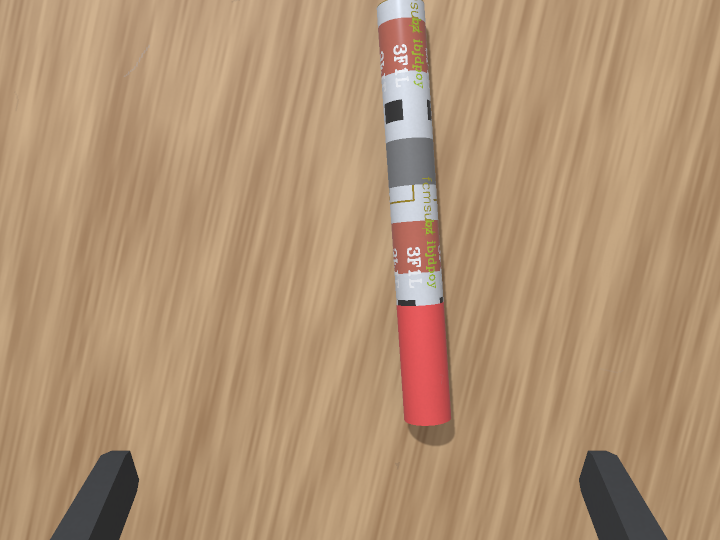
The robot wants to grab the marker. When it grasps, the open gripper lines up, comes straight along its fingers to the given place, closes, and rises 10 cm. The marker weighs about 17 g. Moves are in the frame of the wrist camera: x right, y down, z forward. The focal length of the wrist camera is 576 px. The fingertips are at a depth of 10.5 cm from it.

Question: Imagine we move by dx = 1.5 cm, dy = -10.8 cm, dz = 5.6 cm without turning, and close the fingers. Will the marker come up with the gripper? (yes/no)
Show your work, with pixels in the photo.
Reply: Open fingertips: (267, 11) and (560, 11)
Their height above the table: 4.1 cm
Way in: clear.
Between the pads: nothing. They close 2.6 cm short of it.
Answer: no

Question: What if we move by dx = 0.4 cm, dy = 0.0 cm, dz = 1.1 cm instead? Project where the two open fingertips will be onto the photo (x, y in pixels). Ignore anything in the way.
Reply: (174, 446) and (581, 446)

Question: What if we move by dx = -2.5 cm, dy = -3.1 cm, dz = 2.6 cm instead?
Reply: (67, 292) and (428, 292)
